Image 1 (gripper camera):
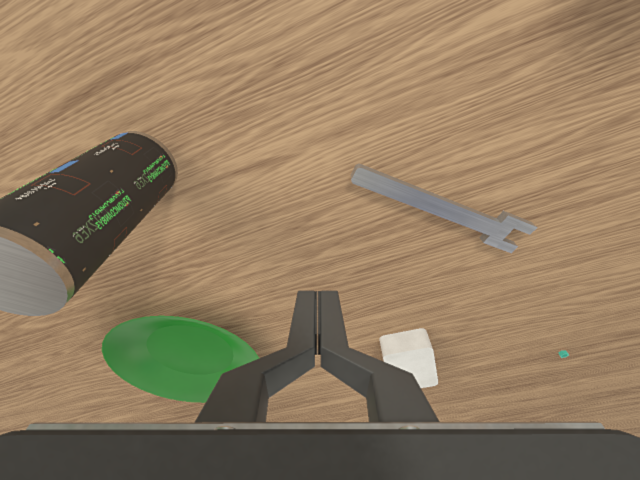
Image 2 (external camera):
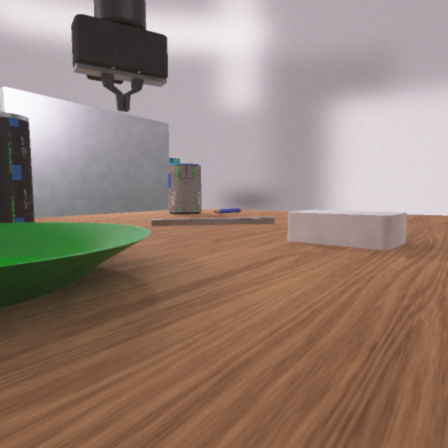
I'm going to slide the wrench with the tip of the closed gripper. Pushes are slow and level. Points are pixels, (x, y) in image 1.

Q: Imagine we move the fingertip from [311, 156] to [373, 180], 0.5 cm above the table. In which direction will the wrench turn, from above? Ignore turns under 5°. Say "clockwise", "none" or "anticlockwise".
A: none
